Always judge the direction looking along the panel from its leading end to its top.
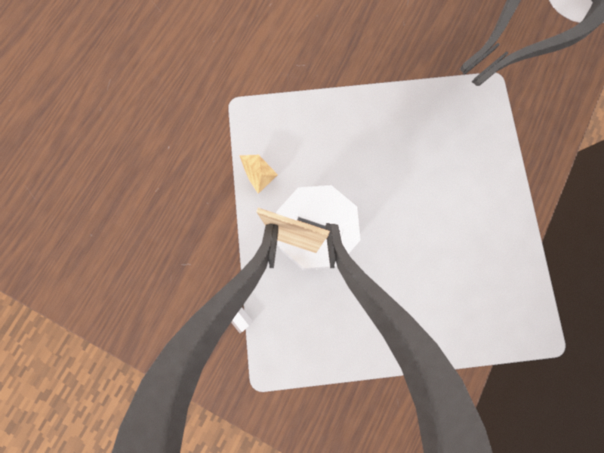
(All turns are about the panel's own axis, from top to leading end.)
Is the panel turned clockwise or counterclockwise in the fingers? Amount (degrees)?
Counterclockwise, 19°
